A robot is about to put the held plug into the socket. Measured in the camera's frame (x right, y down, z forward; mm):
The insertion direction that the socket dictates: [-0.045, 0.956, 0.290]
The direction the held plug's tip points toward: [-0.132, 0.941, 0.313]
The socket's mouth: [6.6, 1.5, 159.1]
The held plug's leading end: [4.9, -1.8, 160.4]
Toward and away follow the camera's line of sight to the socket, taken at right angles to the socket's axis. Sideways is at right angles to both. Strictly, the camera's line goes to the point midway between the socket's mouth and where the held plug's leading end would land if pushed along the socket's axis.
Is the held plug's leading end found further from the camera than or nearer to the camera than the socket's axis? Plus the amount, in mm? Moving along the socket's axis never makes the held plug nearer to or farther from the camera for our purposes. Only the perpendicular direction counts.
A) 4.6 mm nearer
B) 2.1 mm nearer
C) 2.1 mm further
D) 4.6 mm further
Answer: C
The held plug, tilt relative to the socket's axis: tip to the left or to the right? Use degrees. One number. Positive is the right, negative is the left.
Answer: -5
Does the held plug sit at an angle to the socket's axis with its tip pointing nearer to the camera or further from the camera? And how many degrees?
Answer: 1° further
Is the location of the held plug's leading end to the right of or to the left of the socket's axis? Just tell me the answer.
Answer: Left
